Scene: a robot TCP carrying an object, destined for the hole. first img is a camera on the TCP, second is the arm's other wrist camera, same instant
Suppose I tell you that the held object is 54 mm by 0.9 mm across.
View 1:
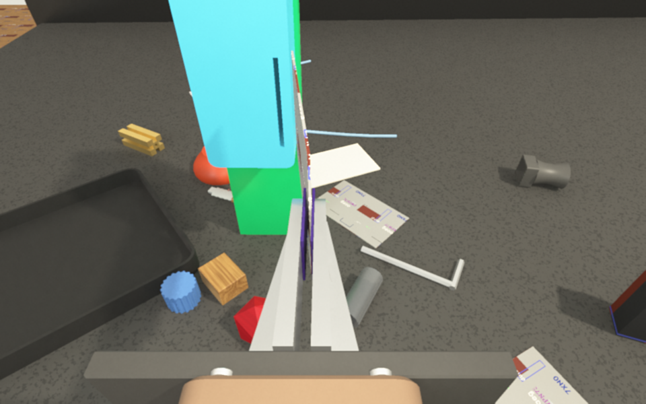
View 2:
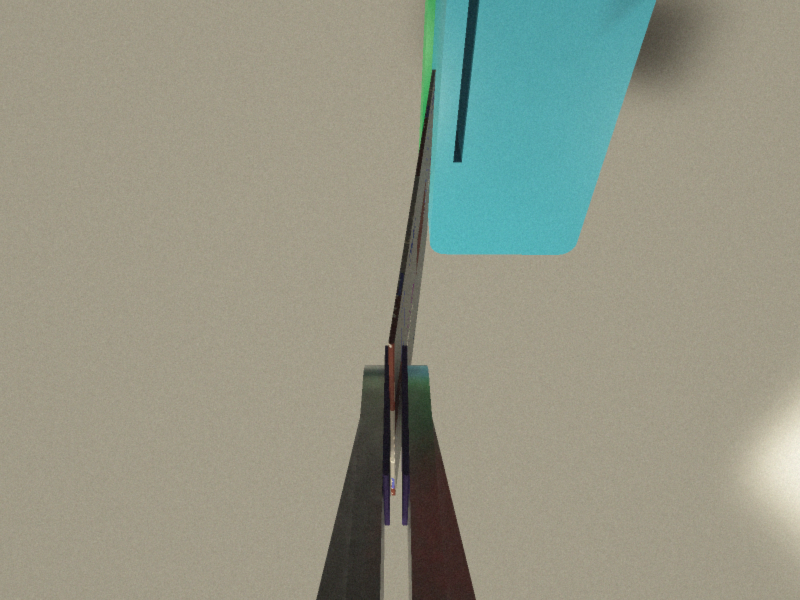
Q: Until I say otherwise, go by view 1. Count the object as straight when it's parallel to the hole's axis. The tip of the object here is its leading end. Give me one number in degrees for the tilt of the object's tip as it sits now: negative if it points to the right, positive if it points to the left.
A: +6°

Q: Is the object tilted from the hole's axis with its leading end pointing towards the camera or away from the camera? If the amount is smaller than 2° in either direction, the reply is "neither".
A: away

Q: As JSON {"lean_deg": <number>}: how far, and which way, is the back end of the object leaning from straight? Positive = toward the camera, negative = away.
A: {"lean_deg": 3}

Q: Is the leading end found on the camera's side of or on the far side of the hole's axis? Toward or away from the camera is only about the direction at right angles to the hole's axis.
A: camera's side

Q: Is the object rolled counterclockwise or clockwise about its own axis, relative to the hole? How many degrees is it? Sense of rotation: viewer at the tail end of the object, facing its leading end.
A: 1° counterclockwise

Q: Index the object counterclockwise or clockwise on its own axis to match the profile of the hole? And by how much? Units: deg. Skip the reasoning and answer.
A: 1° clockwise

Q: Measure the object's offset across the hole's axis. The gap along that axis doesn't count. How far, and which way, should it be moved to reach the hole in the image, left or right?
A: 8.4 mm left

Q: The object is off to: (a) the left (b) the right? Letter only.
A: b
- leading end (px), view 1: (295, 105)
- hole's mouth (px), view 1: (279, 106)
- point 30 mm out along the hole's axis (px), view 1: (273, 134)
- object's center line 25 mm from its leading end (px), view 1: (298, 130)
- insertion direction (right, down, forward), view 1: [0.00, -0.67, 0.74]
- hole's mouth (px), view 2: (465, 80)
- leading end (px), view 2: (429, 162)
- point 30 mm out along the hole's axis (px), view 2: (476, 133)
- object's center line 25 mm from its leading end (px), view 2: (421, 218)
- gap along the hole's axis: 23.3 mm
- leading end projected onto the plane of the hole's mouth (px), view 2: (426, 120)
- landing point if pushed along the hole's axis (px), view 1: (297, 85)

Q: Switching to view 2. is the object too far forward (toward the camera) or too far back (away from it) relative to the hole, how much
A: too far back, 10.5 mm
